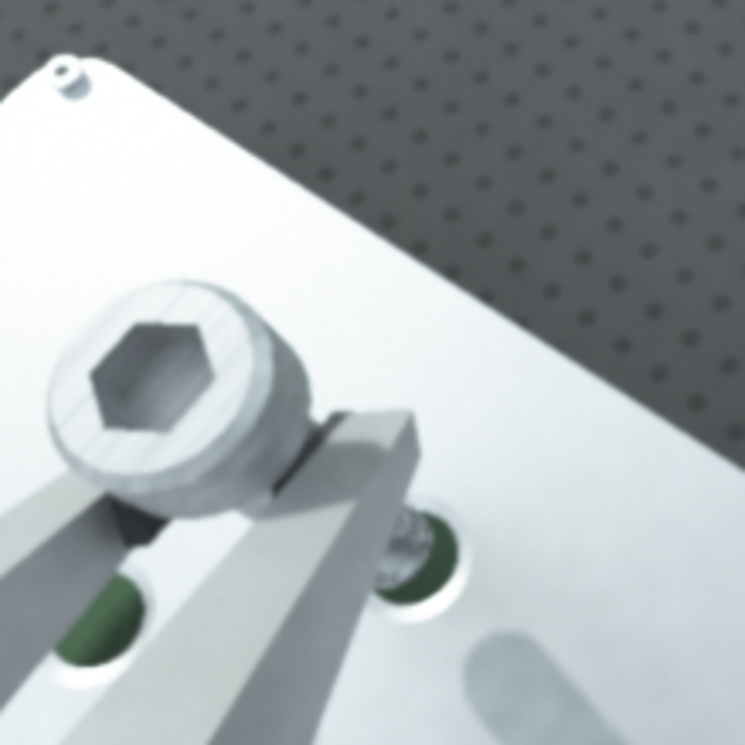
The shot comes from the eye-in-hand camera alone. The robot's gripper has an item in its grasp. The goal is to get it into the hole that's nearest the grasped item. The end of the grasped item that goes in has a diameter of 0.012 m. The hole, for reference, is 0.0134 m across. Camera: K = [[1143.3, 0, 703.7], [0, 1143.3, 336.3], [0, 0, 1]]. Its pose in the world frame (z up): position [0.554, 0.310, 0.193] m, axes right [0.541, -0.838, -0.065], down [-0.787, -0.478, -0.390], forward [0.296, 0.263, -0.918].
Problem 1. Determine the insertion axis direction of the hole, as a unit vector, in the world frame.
[0.00, 0.00, -1.00]
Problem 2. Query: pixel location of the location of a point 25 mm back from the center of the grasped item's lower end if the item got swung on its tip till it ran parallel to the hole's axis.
(311, 491)
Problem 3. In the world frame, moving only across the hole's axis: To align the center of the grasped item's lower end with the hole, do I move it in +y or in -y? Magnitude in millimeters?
0 mm
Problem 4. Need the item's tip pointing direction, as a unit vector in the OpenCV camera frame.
[0.06, 0.39, 0.92]
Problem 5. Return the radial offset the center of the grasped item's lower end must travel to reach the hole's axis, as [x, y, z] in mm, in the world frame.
[0.4, 0.5, 0.0]
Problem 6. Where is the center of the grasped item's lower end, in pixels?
(386, 543)
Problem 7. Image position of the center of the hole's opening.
(408, 556)
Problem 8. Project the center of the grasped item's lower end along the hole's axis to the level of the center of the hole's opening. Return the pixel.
(409, 560)
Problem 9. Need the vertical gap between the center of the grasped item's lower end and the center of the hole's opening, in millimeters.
10
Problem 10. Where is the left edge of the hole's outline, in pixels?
(360, 556)
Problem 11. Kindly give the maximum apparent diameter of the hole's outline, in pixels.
103
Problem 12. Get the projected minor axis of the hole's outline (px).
91
